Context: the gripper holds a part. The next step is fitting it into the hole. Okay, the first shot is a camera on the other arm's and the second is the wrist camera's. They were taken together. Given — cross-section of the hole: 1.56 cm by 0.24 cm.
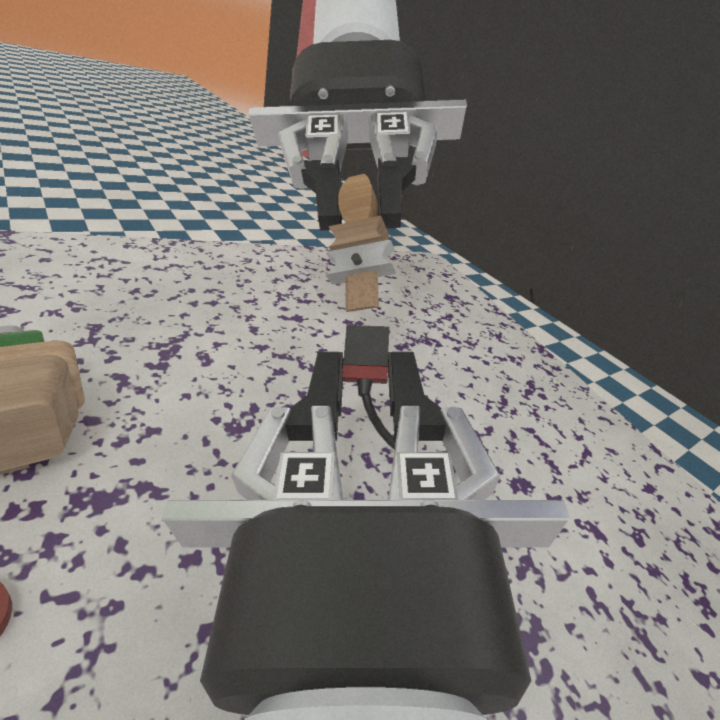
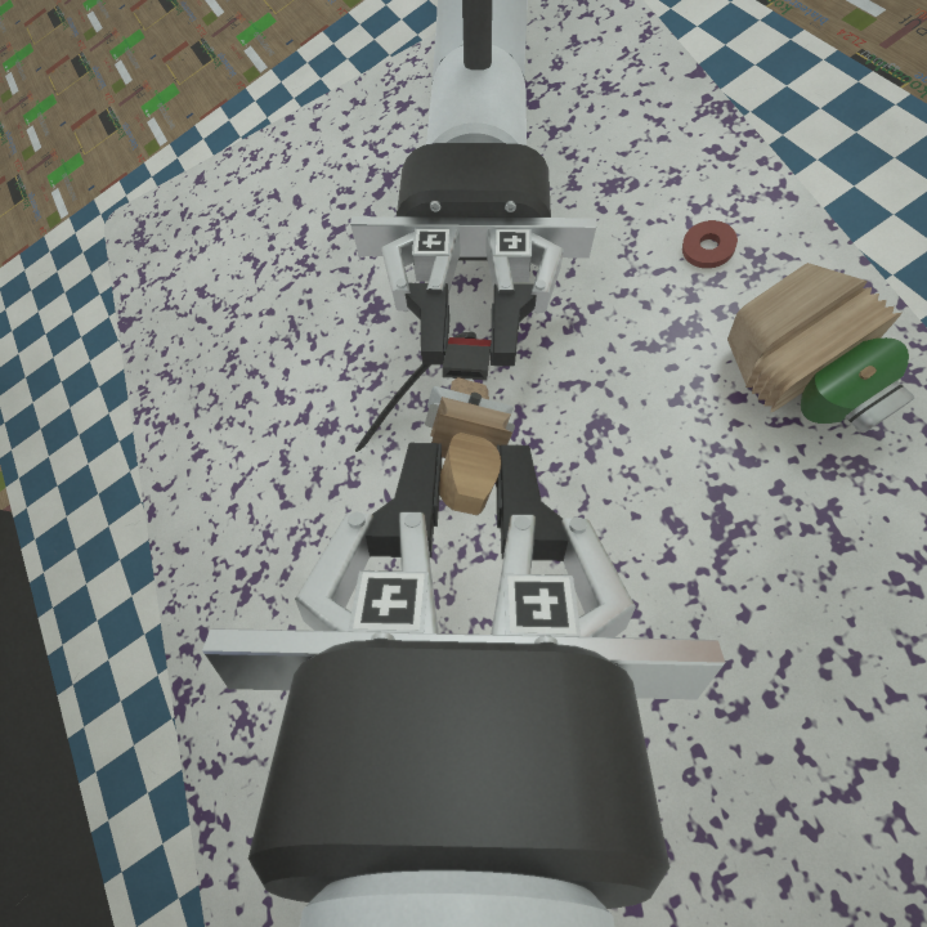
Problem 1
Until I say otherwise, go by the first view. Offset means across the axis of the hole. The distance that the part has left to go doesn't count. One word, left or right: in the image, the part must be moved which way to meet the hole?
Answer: right
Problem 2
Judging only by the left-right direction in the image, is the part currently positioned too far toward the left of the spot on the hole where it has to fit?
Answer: Yes
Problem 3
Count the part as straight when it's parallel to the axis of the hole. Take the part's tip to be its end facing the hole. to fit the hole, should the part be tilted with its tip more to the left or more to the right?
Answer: left
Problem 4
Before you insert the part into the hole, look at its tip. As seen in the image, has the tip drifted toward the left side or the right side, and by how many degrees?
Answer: The right side, 4.6 degrees
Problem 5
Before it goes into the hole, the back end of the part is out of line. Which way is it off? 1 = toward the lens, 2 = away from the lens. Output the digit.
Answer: 1
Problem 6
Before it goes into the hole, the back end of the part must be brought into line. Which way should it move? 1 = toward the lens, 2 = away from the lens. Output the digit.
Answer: 2
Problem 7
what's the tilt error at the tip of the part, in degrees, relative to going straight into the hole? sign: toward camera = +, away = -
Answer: -4.0°
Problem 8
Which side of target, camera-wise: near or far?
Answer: Near.
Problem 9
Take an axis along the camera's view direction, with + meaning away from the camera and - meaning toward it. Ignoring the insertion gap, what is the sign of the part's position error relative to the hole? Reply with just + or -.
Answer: -
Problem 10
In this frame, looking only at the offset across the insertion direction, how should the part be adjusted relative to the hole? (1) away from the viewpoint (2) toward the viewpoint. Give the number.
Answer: 1
